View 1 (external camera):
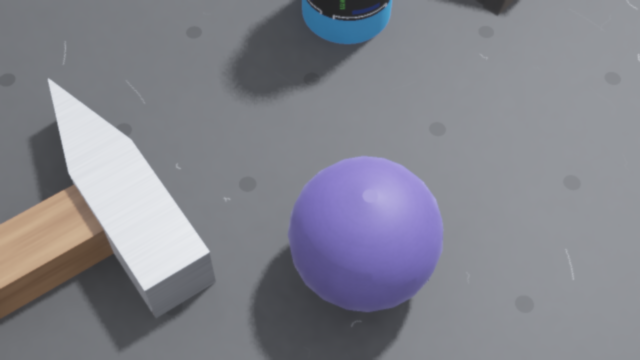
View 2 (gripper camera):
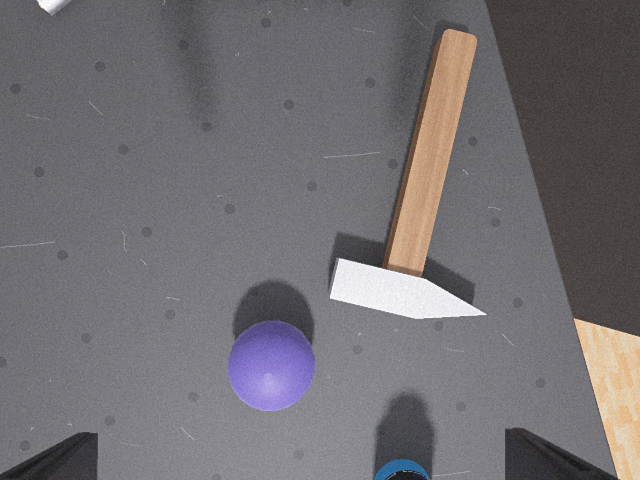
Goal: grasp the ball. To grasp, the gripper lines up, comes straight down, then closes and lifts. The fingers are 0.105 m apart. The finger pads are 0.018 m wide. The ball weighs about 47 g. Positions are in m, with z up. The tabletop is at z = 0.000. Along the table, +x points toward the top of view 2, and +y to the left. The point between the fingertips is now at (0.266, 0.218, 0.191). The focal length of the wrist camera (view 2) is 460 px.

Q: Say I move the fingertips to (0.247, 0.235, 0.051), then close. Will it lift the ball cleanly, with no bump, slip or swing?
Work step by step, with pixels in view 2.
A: Open fingertips: (179, 377) and (366, 376)
Their height above the table: 0.051 m
Way in: clear.
The fingers overlap it by 0.003 m from their tips.
They meet a corner or a slope.
That's too steep for friction to hold.
Answer: No.
